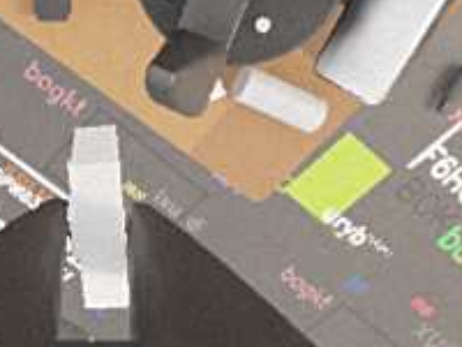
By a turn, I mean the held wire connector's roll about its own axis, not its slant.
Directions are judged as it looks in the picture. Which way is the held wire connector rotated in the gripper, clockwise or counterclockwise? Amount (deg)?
8.8° counterclockwise
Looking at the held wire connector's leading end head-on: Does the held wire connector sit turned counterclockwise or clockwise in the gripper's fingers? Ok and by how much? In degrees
8.8° clockwise
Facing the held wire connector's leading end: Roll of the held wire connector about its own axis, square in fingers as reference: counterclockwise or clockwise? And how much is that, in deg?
8.8° clockwise
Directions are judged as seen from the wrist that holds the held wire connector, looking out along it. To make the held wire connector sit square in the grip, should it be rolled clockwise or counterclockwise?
clockwise
